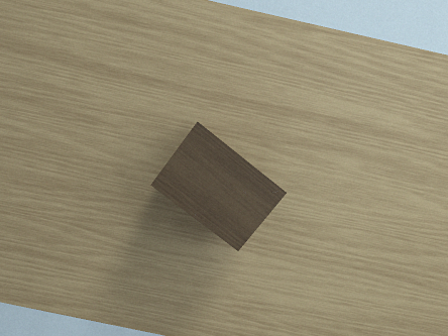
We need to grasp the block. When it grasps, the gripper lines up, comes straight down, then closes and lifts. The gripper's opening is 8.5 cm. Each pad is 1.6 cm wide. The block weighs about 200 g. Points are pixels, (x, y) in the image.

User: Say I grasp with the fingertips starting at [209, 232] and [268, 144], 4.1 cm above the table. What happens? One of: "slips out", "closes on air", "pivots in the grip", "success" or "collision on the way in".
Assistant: success
